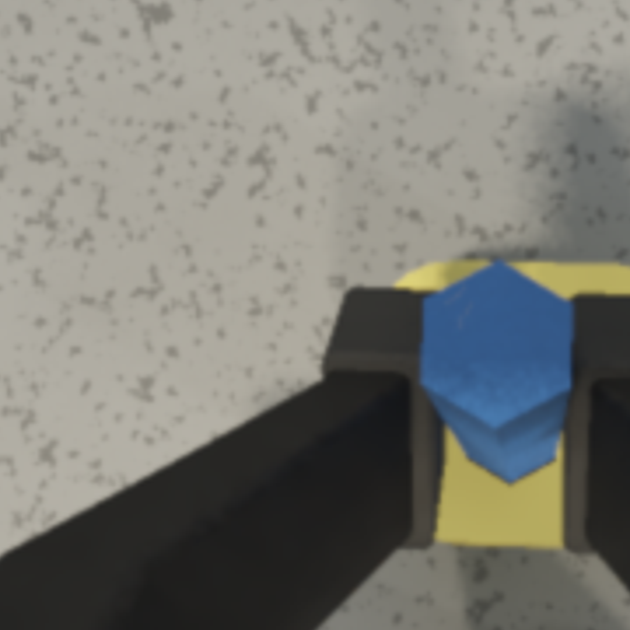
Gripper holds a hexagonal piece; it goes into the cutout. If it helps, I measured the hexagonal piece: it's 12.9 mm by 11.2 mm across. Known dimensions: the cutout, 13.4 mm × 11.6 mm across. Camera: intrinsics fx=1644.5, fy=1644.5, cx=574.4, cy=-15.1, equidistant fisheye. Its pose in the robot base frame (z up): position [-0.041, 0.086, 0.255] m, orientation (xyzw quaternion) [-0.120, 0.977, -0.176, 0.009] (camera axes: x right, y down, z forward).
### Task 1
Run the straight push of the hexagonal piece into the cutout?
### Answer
Yes. It's lined up and straight, so push it straight in.
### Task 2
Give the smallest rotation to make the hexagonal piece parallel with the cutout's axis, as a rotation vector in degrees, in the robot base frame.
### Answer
[0, 0, 0]
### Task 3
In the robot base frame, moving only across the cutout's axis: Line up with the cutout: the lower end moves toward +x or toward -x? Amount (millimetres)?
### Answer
0 mm
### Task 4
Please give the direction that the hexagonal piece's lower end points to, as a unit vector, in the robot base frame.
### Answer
[0.00, 0.00, -1.00]
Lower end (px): (511, 431)
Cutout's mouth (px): (511, 434)
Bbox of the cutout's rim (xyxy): [466, 387, 556, 482]
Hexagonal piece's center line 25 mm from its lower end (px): (508, 413)
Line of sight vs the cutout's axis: 5°
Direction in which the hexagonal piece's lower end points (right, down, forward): [-0.02, 0.34, 0.94]
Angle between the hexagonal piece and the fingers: 31°
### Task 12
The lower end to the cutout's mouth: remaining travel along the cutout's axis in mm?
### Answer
Hard to tell when looking along the axis: probably 0 to 15 mm. A look from the side would help.
